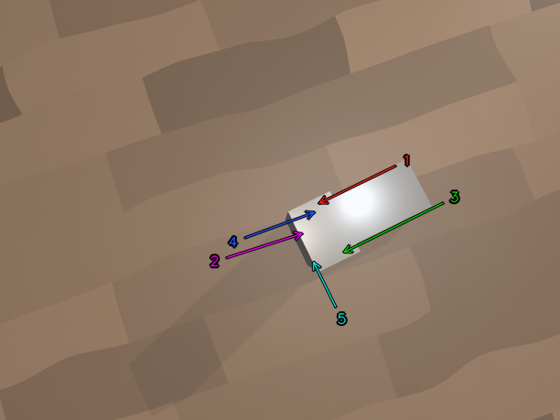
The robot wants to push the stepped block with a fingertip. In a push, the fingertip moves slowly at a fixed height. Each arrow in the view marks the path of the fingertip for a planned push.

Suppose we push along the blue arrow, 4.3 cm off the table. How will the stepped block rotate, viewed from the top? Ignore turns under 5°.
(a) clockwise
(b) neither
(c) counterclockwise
a

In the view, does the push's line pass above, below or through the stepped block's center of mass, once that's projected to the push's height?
Above it

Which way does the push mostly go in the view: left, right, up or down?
right
